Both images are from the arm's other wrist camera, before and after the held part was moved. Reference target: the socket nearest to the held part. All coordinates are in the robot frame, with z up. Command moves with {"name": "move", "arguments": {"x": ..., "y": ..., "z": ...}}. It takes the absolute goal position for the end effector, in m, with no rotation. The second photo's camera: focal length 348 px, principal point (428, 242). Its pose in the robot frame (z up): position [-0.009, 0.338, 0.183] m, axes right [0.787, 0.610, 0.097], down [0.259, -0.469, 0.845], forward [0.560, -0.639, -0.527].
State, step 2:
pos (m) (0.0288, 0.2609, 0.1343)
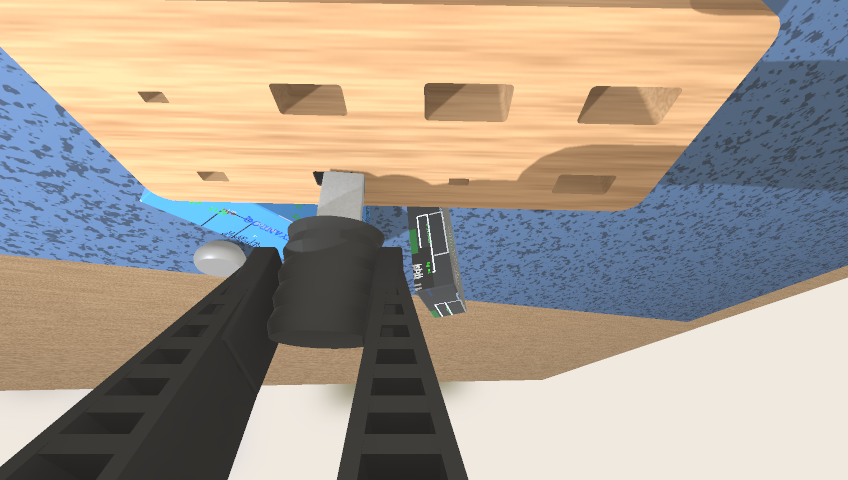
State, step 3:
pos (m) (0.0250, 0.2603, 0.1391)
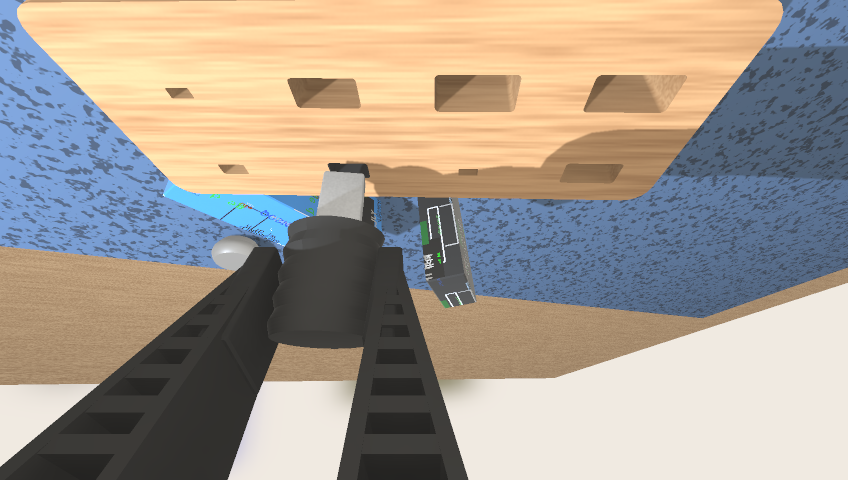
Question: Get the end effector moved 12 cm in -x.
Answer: {"name": "move", "arguments": {"x": -0.0950, "y": 0.2603, "z": 0.1391}}
